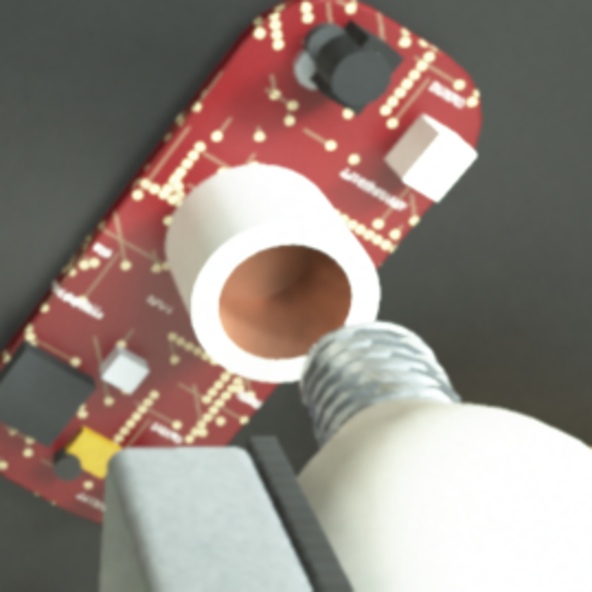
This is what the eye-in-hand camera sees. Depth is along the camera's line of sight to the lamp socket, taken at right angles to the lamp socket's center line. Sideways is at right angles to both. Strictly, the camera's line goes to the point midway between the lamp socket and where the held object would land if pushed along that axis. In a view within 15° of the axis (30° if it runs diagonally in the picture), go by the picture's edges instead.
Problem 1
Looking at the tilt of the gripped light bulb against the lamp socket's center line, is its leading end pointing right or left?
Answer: right
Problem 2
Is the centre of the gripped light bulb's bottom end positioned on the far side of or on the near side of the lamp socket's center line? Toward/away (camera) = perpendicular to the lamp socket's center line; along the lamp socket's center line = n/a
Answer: far side
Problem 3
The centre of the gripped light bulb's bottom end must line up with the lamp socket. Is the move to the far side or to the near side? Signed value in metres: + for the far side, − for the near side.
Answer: -0.0024
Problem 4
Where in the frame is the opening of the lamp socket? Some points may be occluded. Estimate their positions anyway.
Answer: [284, 303]
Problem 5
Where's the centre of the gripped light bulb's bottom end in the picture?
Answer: [366, 376]
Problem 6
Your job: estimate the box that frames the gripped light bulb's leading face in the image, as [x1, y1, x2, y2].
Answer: [298, 319, 434, 431]
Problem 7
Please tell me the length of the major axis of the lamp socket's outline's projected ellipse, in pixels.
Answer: 139 px
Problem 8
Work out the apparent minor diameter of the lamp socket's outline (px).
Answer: 116 px
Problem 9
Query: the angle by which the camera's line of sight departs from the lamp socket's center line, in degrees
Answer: 34°
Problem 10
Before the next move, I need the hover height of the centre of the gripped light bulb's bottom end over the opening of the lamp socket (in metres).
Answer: 0.0144 m
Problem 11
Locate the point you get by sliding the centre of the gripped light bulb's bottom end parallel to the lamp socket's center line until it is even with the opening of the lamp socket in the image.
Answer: [321, 305]
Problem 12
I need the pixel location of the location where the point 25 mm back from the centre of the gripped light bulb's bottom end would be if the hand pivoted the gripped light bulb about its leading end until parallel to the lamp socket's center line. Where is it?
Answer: [469, 543]
